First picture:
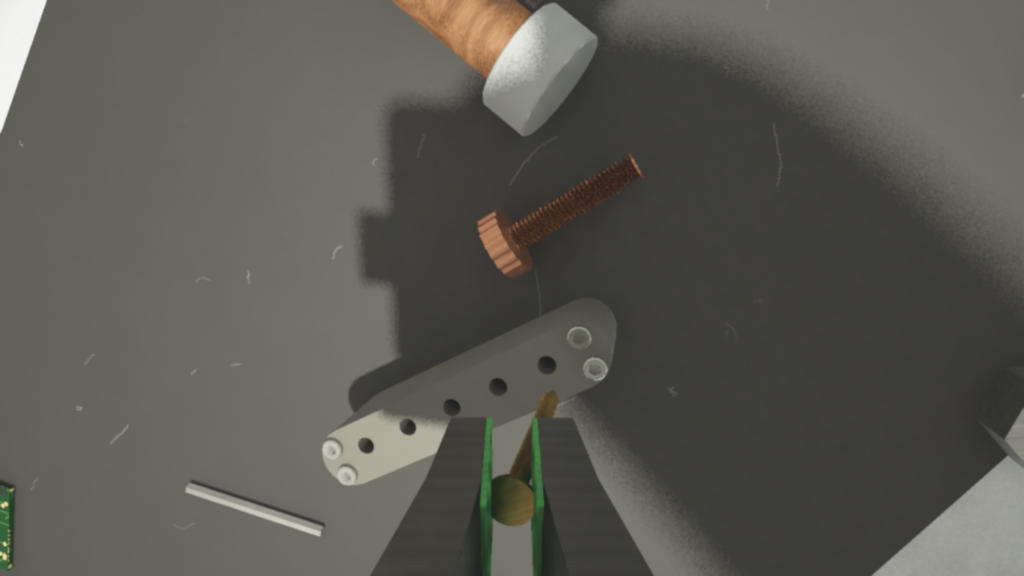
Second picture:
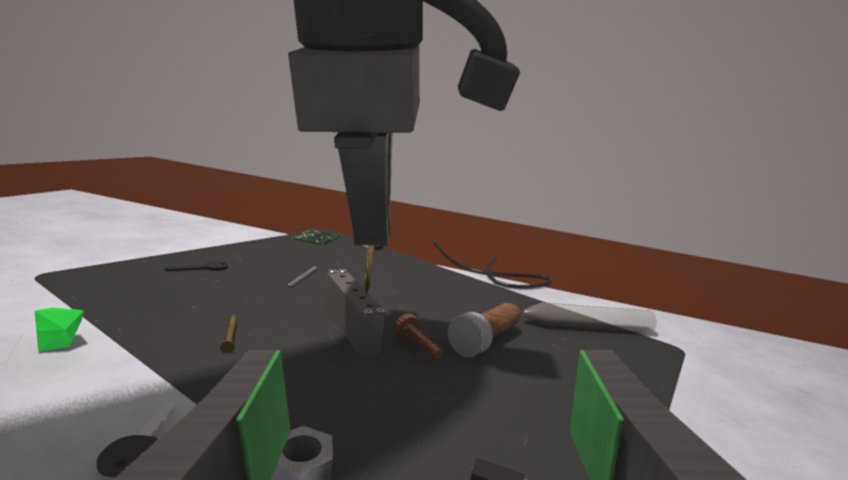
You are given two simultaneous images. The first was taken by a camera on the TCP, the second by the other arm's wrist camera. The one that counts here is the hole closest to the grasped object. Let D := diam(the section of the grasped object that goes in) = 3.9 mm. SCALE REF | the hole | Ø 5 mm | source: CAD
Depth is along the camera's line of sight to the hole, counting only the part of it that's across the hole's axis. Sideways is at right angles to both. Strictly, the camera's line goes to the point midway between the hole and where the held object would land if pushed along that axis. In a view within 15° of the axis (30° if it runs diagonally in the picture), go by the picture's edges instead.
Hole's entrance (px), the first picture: (546, 365)
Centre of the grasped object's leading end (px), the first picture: (554, 391)
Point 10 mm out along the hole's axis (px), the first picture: (540, 379)
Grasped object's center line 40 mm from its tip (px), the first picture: (519, 478)
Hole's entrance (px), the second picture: (369, 305)
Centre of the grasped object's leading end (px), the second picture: (366, 294)
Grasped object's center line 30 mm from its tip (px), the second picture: (370, 251)
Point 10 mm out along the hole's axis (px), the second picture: (371, 292)
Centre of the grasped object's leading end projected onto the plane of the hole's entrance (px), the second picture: (364, 307)
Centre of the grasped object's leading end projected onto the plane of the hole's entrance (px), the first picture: (559, 377)
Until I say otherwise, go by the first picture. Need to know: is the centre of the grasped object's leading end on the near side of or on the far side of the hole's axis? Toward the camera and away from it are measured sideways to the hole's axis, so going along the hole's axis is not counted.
Far side
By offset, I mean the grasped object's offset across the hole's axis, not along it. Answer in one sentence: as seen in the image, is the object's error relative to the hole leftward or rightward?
Its error is rightward.
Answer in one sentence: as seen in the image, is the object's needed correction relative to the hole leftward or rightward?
Its needed correction is leftward.
